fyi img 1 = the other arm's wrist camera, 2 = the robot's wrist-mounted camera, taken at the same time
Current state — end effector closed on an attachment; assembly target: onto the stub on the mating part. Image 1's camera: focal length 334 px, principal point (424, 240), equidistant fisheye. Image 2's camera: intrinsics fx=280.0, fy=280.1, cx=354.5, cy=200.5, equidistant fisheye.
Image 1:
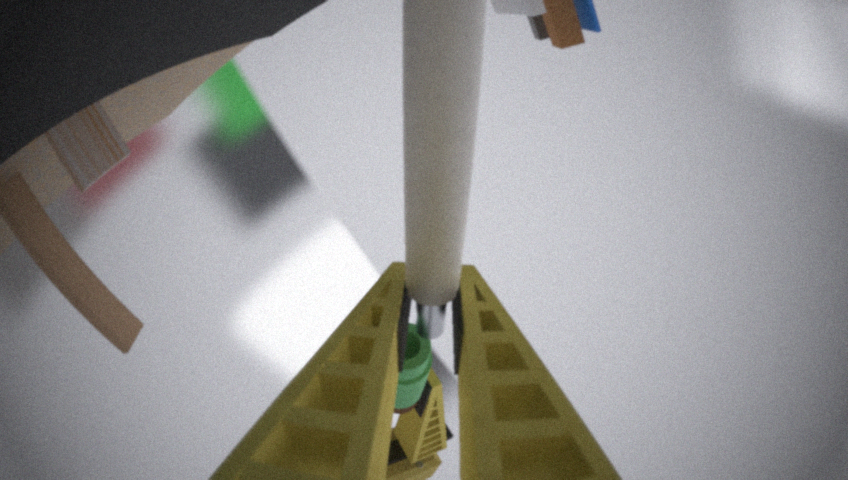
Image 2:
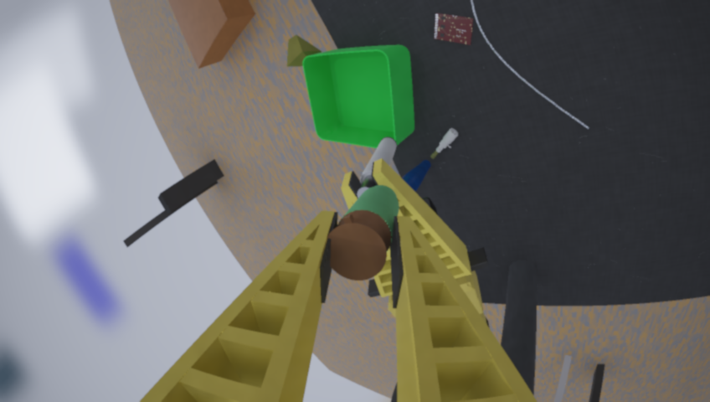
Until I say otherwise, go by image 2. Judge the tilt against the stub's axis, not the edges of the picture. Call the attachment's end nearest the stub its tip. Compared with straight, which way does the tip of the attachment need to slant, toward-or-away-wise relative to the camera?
Toward the camera
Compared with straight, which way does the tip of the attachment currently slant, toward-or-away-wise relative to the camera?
Away from the camera
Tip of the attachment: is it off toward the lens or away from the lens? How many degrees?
Away from the lens, 10°
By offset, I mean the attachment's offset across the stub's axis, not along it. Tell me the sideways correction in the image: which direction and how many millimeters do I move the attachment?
Left, 8 mm
